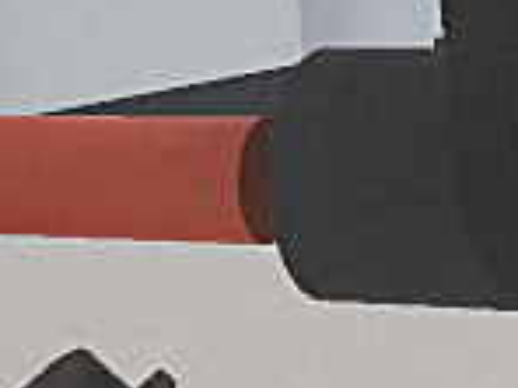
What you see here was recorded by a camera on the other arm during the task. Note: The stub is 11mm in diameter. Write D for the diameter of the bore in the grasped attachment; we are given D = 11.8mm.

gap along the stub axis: 4.5 mm
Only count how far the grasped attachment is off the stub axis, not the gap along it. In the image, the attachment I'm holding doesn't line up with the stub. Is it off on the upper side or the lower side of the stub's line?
upper
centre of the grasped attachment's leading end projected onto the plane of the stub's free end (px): (276, 174)
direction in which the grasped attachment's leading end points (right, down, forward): [-0.93, -0.07, 0.37]
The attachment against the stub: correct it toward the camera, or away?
toward the camera
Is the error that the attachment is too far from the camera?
Yes
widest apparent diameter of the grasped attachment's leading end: 252 px
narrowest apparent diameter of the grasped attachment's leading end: 106 px
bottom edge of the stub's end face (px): (267, 245)
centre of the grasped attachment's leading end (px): (323, 175)
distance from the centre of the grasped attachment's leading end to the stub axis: 1.7 mm
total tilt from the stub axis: 0°
